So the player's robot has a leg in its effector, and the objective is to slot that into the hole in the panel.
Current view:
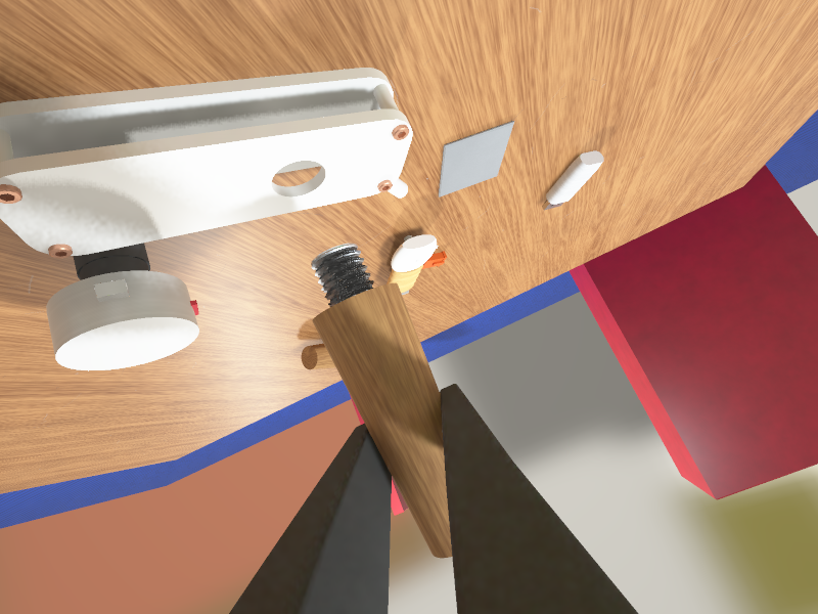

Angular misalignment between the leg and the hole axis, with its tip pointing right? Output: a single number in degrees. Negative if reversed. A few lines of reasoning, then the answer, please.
Tip at (333, 253)
50 mm back along its center line: (400, 403)
If it were straight, that would be at (393, 406)
The difference has a component of 8.0 px right
At about 3.48 px/mm, that's 8.0 / 3.48 = 2.3 mm
Its back end leans asin(2.3 / 50) = 3° that way, so its tip points left
Answer: -3
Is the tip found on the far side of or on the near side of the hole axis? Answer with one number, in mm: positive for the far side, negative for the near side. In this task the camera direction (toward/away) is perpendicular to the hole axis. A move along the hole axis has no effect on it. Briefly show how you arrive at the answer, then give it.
Tip at (333, 253), hole at (299, 179)
Gap along the axis ≈ 26.4 mm
Pushed straight in, it lands at (306, 184)
Its miss has a component of 7.0 px to the far side
Scale that way ≈ 1.89 px/mm
Offset = 7.0 / 1.89 = 3.7 mm
Answer: +3.7
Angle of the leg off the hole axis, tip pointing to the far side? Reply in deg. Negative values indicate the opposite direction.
-11
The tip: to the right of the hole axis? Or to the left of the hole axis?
Right
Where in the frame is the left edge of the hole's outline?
(272, 188)
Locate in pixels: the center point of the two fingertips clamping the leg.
(415, 425)
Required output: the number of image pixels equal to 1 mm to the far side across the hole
1.9
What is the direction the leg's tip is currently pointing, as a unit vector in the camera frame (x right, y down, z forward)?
[-0.42, -0.91, 0.07]
